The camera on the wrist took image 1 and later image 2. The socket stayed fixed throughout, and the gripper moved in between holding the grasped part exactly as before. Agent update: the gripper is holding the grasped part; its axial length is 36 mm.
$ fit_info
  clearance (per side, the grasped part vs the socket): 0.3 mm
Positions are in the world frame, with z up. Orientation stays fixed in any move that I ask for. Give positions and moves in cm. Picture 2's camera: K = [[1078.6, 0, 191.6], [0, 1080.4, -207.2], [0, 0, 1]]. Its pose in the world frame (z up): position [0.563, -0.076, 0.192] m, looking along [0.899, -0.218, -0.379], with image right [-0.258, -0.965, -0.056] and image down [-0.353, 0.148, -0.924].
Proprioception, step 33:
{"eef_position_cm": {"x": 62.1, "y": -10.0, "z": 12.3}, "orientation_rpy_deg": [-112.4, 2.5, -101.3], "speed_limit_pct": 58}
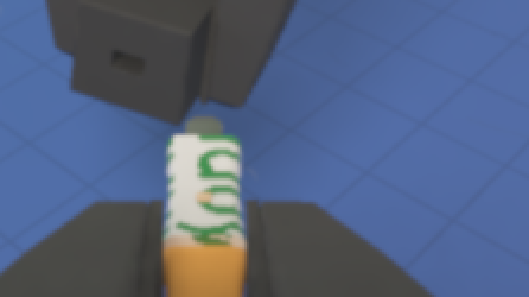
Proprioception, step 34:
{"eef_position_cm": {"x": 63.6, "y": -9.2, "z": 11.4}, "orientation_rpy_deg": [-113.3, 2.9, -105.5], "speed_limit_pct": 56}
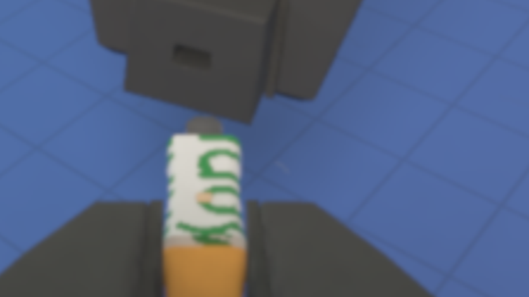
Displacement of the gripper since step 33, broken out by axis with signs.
{"x": 1.5, "y": 0.8, "z": -0.9}

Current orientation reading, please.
[-113.3, 2.9, -105.5]
